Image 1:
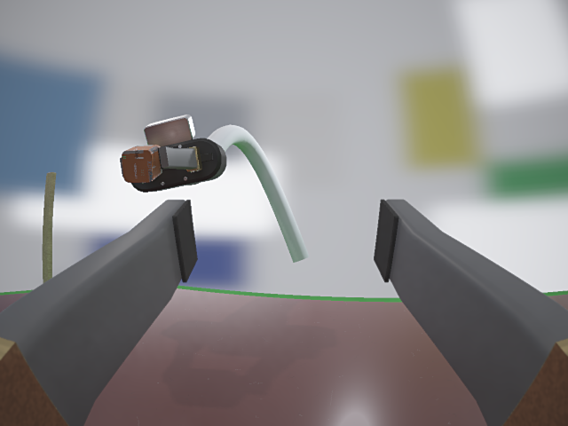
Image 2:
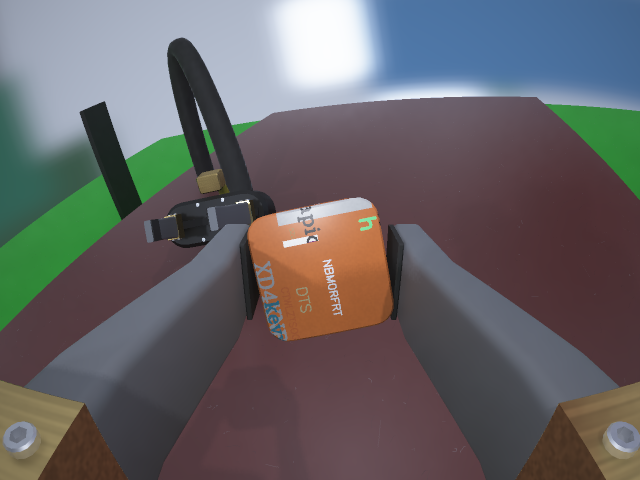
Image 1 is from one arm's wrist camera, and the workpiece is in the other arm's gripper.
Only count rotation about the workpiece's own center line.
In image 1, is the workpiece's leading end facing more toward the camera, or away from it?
toward
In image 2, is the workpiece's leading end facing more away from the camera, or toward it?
away
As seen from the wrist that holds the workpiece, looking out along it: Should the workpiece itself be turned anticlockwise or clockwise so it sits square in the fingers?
clockwise
